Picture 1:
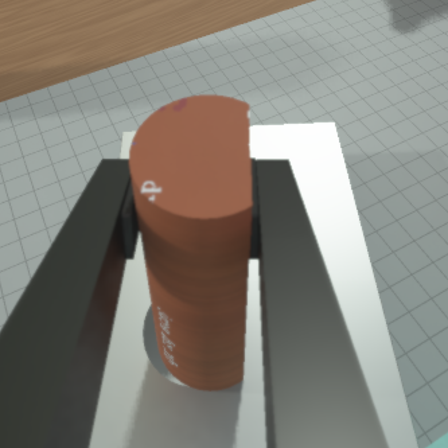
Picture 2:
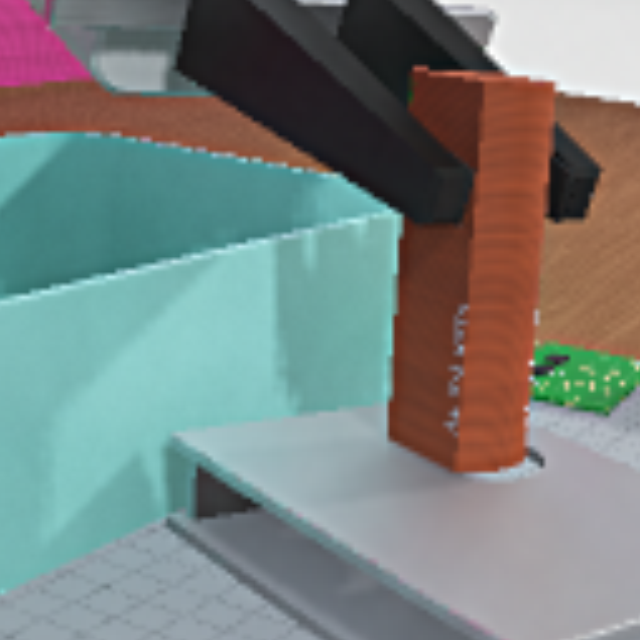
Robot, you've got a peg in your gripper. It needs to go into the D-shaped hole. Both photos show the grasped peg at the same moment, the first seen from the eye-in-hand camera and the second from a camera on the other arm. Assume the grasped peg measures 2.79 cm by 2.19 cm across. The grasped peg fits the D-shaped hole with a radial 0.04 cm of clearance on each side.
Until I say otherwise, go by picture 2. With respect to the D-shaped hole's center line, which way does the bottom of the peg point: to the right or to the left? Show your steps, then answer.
Bottom at (453, 450)
50 mm back along its center line: (472, 192)
If it were straight, that would be at (482, 194)
The difference has a component of 10.0 px to the left
At about 5.36 px/mm, that's 10.0 / 5.36 = 1.9 mm
Its top leans asin(1.9 / 50) = 2° that way, so its bottom points to the right
=> Right
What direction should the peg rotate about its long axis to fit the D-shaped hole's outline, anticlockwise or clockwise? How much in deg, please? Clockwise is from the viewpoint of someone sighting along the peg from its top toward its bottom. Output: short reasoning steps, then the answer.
Across its bottom, its midline runs from (407, 457) to (498, 443)
Matched to the D-shaped hole, that would run from (409, 458) to (496, 442)
So it's rolled about 3° clockwise
=> Anticlockwise, 3°
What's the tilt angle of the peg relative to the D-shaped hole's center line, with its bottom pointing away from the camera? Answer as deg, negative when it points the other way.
-1
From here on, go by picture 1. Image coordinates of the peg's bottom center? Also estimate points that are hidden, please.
(211, 330)
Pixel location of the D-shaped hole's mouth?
(198, 326)
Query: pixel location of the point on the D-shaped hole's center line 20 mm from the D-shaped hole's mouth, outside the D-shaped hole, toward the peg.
(195, 284)
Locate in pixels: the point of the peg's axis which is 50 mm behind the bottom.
(208, 218)
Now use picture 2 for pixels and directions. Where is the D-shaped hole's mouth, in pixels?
(471, 454)
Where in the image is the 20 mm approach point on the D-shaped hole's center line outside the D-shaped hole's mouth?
(482, 355)
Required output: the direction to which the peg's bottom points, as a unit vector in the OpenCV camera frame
[-0.09, 0.98, 0.19]
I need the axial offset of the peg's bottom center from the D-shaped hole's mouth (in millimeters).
0.8 mm
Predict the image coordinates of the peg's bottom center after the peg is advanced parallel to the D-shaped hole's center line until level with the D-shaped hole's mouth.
(453, 454)
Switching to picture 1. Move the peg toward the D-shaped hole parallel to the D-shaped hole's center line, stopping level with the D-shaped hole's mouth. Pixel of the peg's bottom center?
(211, 332)
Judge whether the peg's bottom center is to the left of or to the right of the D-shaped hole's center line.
Right
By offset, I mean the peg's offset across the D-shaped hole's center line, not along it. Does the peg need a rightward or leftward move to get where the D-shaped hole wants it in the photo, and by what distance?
Leftward, 3.3 mm
